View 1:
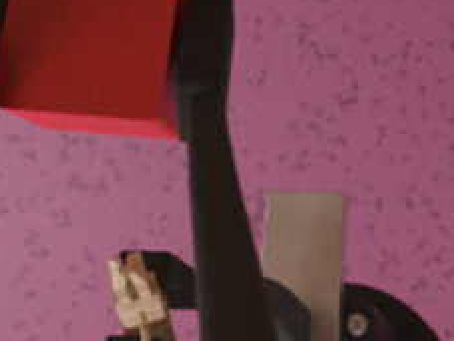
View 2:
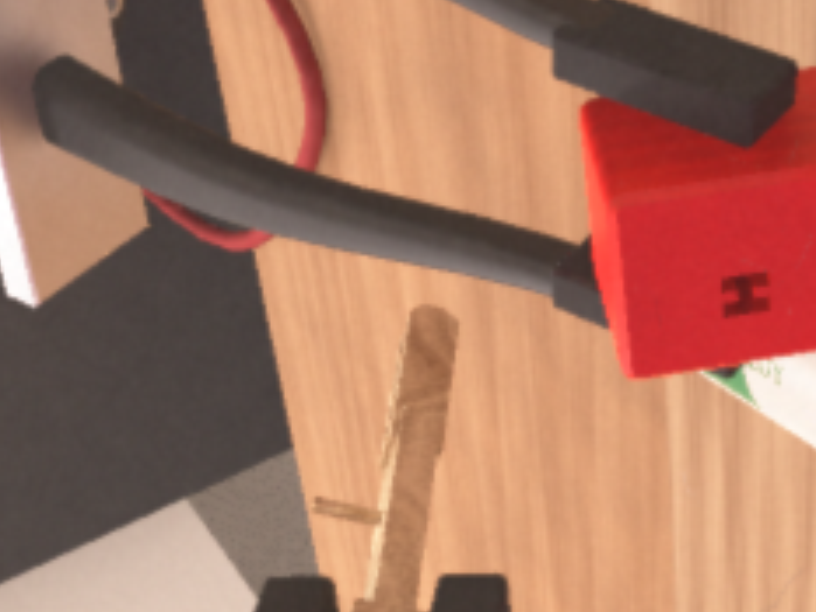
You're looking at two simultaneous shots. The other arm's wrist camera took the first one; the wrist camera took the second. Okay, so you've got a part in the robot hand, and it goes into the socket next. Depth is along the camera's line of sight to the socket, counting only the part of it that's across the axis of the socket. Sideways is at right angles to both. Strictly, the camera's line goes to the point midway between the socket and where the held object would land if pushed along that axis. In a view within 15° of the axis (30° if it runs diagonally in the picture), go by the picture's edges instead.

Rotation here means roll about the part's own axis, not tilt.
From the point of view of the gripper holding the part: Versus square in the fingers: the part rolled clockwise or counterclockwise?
clockwise
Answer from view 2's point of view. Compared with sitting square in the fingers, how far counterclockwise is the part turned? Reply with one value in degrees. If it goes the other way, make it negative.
-21
